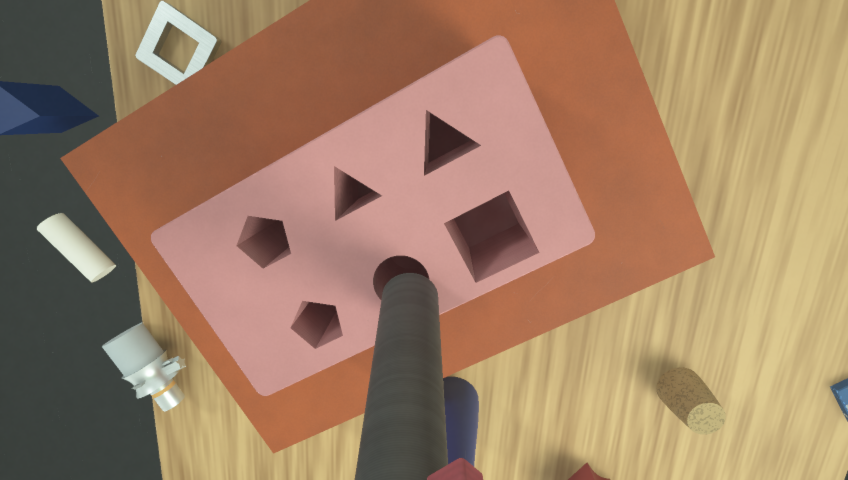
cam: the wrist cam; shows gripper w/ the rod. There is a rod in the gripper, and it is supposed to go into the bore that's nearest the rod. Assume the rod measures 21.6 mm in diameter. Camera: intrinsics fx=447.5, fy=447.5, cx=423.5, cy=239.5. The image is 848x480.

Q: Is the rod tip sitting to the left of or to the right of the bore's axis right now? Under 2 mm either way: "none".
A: right
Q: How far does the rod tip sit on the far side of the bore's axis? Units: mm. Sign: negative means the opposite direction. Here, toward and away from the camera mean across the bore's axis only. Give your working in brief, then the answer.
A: Leading end at (410, 297), bore at (401, 282)
Gap along the axis ≈ 2.1 mm
Pushed straight in, it lands at (410, 295)
Its miss has a component of 10.3 px to the far side
Scale that way ≈ 2.41 px/mm
Offset = 10.3 / 2.41 = 4.3 mm
Final answer: 4.3
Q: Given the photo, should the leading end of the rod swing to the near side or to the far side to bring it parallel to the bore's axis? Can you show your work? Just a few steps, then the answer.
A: Leading end at (410, 297)
50 mm back along its center line: (405, 393)
If it were straight, that would be at (396, 367)
The difference has a component of 25.2 px to the far side
At about 3.14 px/mm, that's 25.2 / 3.14 = 8.0 mm
Its tail end leans asin(8.0 / 50) = 9° that way, so its leading end points to the near side
Final answer: far side
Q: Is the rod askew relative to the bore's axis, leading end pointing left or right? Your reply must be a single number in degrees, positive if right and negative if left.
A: -5
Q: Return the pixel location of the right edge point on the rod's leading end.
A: (437, 302)
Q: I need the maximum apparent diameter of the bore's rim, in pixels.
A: 57 px
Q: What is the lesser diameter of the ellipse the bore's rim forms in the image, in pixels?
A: 53 px
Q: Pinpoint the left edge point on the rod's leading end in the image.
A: (382, 292)
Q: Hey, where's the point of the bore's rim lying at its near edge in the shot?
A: (407, 256)
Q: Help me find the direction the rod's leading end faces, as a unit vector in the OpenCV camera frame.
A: [0.00, -0.43, 0.90]
